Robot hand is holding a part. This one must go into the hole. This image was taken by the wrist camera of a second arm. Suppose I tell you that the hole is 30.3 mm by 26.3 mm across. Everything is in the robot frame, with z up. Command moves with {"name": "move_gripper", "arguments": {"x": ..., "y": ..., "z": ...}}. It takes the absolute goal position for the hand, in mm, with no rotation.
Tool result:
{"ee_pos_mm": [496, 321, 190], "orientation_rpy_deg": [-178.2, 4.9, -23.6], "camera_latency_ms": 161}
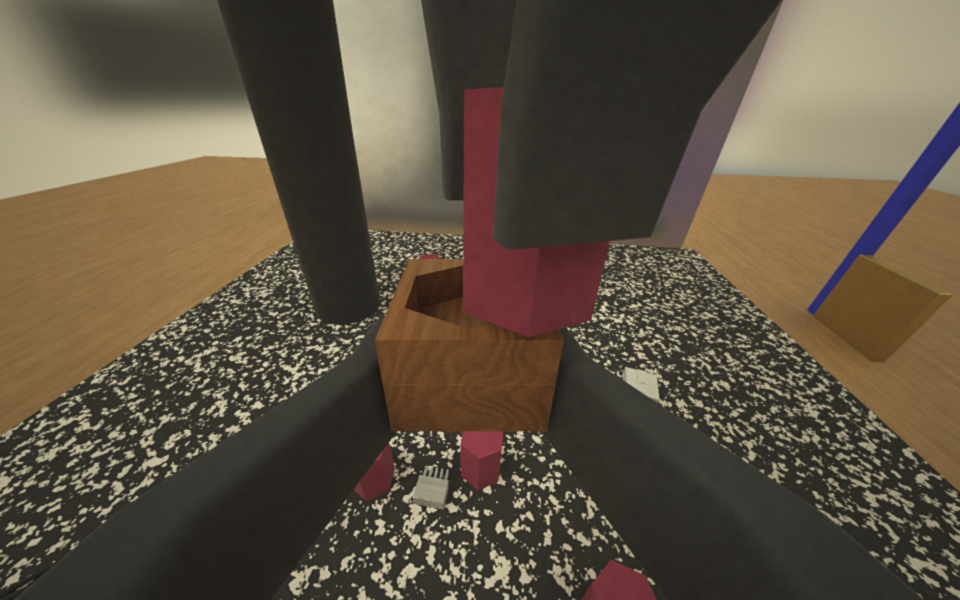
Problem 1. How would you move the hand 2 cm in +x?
{"name": "move_gripper", "arguments": {"x": 516, "y": 321, "z": 190}}
